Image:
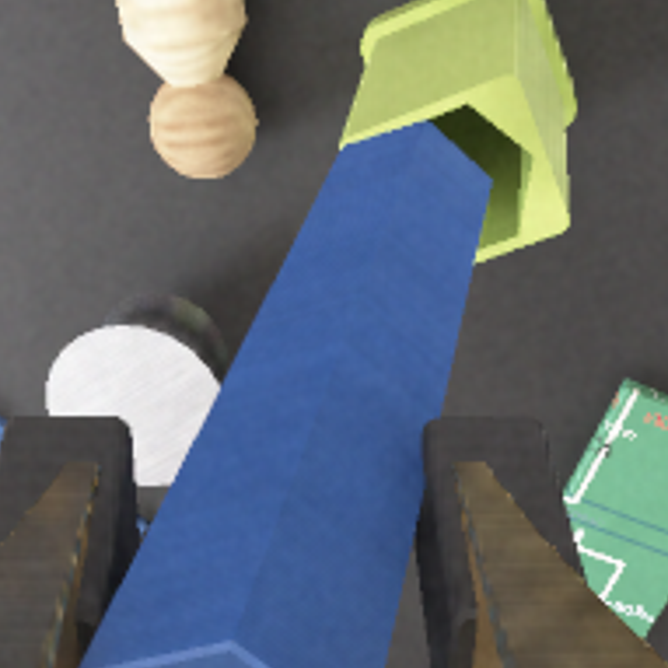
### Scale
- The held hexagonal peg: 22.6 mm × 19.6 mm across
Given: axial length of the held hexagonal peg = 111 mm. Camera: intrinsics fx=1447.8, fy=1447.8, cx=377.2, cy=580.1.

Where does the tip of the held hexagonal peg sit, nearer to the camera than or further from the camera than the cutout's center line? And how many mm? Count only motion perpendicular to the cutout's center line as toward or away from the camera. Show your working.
Leading end at (409, 203), cutout at (454, 185)
Gap along the axis ≈ 12.5 mm
Pushed straight in, it lands at (416, 170)
Its miss has a component of 9.3 px nearer to the camera
Scale that way ≈ 7.1 px/mm
Offset = 9.3 / 7.1 = 1.3 mm
Answer: nearer, 1.3 mm
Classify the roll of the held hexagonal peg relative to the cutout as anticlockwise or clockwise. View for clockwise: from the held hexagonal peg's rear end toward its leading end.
clockwise
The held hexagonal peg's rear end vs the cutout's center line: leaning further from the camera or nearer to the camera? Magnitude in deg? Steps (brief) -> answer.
If it were straight, the held hexagonal peg would be seen about 21° from end-on
It's seen about 21° from end-on
Its rear end leans 21 - 21 = 0°
Answer: 0°
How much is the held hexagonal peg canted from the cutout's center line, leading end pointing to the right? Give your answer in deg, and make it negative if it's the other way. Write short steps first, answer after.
Leading end at (409, 203)
50 mm back along its center line: (350, 372)
If it were straight, that would be at (373, 382)
The difference has a component of 24.2 px to the left
At about 9.81 px/mm, that's 24.2 / 9.81 = 2.5 mm
Its rear end leans asin(2.5 / 50) = 3° that way, so its leading end points to the right
Answer: 3
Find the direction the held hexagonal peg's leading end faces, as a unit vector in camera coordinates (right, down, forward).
[0.14, -0.56, 0.82]
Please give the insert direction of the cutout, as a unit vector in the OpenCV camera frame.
[0.09, -0.58, 0.81]
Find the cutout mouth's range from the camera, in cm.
20.7 cm
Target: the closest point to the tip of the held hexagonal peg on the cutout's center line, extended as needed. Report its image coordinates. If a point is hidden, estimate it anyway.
(450, 220)
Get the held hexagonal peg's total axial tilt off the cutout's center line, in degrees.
3°
